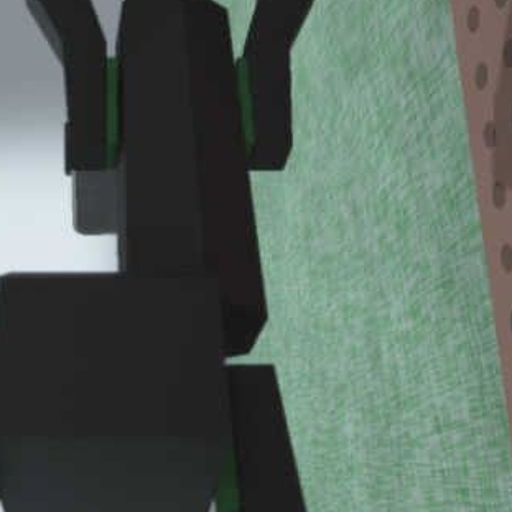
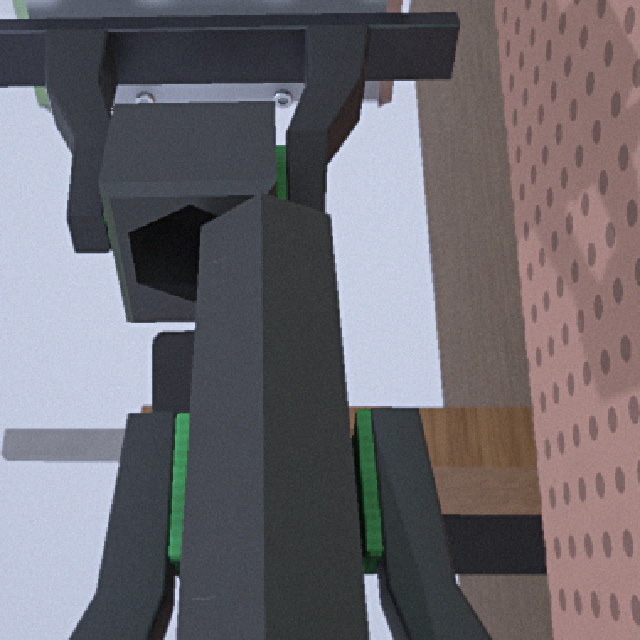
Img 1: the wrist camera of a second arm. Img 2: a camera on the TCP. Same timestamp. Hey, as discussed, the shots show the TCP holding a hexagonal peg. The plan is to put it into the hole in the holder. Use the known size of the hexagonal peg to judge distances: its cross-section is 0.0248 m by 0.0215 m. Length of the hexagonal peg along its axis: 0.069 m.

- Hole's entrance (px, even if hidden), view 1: [107, 332]
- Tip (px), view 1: [191, 333]
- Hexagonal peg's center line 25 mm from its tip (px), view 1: [182, 202]
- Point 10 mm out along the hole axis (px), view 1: [107, 274]
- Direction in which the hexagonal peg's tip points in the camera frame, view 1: [0.00, 0.78, -0.62]
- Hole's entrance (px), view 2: [195, 257]
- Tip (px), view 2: [270, 246]
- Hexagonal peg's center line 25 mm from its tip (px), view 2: [272, 366]
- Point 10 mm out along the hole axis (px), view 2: [192, 300]
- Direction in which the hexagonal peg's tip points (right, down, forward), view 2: [-0.02, -0.71, 0.71]
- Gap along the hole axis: 2.1 mm
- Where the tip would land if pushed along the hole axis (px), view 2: [270, 237]
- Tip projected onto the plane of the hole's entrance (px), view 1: [192, 346]
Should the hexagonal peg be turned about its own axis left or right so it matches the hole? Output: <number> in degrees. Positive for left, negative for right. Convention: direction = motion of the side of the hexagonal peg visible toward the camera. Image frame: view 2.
-6
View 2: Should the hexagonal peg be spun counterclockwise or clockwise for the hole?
Clockwise
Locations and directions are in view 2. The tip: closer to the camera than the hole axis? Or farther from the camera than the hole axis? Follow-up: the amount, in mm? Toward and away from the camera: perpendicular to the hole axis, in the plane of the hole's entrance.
5.3 mm closer
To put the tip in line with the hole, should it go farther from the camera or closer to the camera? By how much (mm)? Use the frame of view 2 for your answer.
5.3 mm farther
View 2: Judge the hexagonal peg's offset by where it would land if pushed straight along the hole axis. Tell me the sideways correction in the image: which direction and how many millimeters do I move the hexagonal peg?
Left, 12.8 mm
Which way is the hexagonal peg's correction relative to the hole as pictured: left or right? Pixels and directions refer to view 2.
Left
